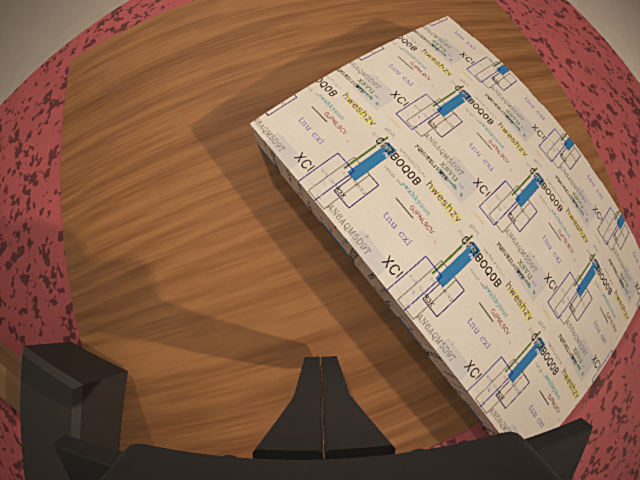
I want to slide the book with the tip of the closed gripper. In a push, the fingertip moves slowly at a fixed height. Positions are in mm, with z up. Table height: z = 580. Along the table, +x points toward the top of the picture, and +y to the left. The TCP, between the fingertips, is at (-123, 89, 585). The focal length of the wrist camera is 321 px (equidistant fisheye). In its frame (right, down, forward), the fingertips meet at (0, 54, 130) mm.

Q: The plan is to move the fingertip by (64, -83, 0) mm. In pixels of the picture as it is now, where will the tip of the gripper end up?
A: (490, 222)

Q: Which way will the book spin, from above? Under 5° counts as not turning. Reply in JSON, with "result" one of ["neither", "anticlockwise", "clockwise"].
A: {"result": "neither"}
